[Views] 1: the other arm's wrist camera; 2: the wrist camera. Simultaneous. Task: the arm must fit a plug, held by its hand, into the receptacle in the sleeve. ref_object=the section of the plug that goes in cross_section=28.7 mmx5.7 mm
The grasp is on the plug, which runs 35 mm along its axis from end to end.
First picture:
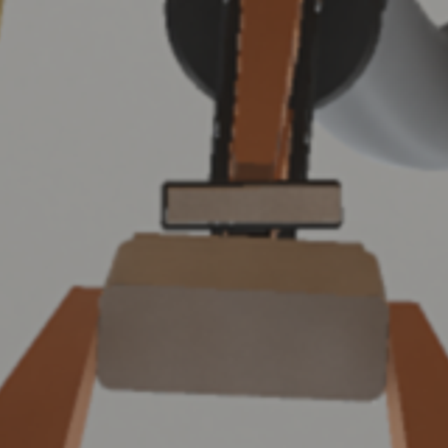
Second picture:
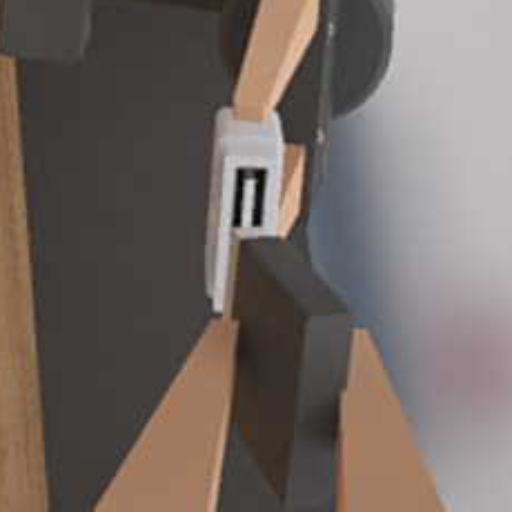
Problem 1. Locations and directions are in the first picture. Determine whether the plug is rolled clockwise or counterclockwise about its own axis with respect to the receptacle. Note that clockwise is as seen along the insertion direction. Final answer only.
Clockwise
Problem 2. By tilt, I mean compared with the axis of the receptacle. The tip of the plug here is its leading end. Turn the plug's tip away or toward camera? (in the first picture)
away
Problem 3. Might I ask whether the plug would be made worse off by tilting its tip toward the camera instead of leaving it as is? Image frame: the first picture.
Yes
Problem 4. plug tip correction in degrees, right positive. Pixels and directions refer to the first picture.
-4
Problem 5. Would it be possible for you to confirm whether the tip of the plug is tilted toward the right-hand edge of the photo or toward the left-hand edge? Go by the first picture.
It is tilted toward the right-hand edge.
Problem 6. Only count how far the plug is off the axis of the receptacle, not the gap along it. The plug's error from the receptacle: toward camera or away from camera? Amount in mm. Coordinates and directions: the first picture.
Toward camera, 2.3 mm.
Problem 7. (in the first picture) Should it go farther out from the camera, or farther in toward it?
Farther out from the camera, 2.3 mm.
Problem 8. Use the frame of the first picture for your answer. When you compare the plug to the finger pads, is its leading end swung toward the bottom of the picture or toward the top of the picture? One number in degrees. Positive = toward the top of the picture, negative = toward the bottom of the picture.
25
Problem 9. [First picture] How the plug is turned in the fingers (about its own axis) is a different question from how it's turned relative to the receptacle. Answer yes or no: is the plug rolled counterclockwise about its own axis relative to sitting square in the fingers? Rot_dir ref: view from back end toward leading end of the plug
No
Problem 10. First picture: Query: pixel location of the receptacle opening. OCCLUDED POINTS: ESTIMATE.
(246,273)
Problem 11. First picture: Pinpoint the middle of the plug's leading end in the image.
(255,204)
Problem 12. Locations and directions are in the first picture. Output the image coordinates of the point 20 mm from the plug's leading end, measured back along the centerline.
(247,205)
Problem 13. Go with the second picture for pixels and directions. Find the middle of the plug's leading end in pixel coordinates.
(237,304)
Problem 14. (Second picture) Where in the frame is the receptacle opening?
(245,235)
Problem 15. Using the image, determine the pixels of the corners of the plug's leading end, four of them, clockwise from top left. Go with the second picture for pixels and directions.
(231,227), (261,225), (244,378), (214,382)
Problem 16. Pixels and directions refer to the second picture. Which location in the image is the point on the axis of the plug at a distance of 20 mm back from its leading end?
(280,360)
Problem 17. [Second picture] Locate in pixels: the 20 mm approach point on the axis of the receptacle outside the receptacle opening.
(250,286)
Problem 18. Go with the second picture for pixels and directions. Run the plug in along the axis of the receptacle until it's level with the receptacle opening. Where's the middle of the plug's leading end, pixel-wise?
(234,238)
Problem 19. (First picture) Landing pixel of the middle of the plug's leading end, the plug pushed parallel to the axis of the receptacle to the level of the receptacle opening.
(252,258)
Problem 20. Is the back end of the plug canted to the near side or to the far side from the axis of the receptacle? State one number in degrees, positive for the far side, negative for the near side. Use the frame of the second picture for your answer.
-1
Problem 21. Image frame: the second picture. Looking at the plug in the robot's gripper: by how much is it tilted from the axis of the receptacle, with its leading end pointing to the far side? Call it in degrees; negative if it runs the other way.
1
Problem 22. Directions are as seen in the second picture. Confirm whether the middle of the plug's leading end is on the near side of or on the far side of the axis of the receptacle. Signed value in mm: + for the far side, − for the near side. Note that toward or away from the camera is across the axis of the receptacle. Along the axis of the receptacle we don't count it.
0.4
